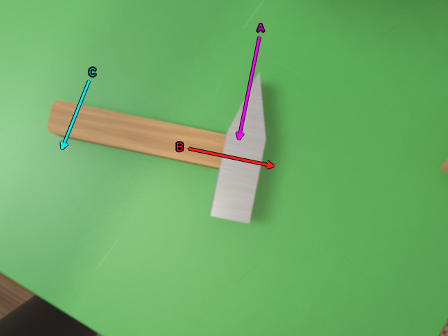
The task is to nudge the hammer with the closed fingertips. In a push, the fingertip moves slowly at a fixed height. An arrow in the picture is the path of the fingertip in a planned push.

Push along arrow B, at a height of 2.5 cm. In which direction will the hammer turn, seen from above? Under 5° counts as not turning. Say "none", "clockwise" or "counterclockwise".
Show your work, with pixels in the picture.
The push goes from [189, 148] to [272, 166].
In the picture, it goes mostly right.
The center of mass is at [231, 158].
The push's line passes through the center of mass.
Pushing right, through the center of mass, slides it with almost no turn.
Answer: none
